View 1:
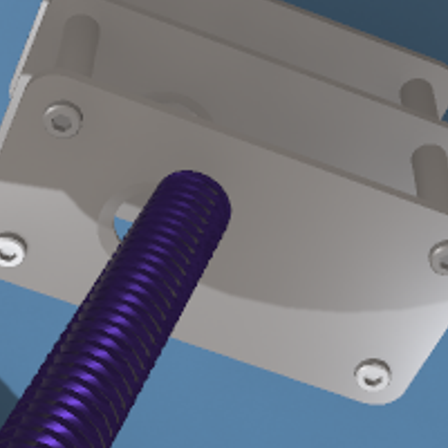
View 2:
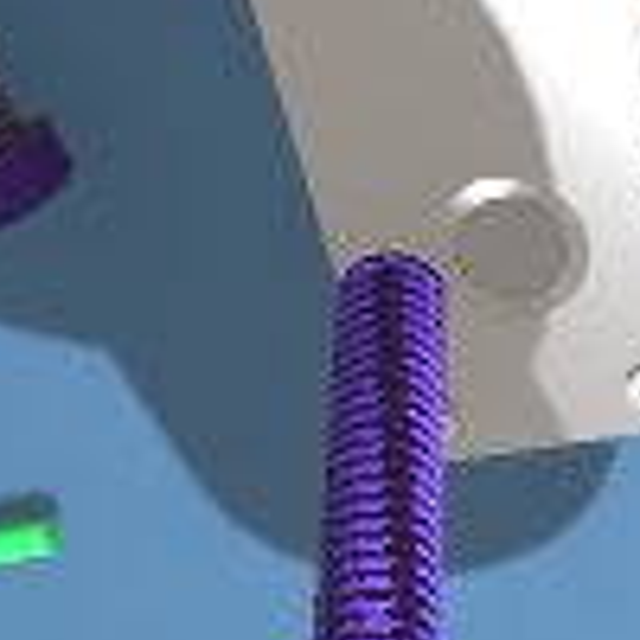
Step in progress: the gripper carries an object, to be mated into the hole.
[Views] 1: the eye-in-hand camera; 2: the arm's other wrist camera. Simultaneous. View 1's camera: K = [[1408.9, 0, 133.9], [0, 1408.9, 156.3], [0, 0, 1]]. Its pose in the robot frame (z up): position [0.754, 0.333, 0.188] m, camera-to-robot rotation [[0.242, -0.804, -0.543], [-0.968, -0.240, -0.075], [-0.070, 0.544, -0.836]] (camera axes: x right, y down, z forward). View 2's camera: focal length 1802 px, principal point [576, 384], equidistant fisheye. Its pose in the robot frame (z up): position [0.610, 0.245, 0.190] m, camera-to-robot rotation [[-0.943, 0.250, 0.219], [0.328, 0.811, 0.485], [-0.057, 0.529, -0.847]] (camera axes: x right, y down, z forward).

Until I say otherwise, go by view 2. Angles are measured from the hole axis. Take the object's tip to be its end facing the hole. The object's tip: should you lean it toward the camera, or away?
away

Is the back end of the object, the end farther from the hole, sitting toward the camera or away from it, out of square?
Away from it

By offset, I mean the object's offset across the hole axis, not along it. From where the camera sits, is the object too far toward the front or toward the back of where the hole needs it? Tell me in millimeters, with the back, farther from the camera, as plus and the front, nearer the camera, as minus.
+3.2 mm

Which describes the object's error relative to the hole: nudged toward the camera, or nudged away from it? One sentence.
It's nudged away from the camera.

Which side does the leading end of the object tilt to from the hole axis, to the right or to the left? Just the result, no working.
left

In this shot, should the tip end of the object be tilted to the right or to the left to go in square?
It should be tilted to the right.
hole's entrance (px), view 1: [155, 230]
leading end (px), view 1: [193, 204]
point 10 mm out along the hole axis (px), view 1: [150, 278]
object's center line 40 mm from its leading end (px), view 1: [73, 408]
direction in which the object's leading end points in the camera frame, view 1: [0.32, -0.47, 0.82]
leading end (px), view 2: [392, 289]
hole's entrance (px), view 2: [510, 251]
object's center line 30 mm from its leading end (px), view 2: [380, 550]
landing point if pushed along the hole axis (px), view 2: [402, 255]
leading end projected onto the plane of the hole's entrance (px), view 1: [195, 173]

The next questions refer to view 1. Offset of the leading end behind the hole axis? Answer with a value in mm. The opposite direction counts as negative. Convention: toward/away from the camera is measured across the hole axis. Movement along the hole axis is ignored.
-9.2

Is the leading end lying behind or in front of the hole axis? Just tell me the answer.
in front
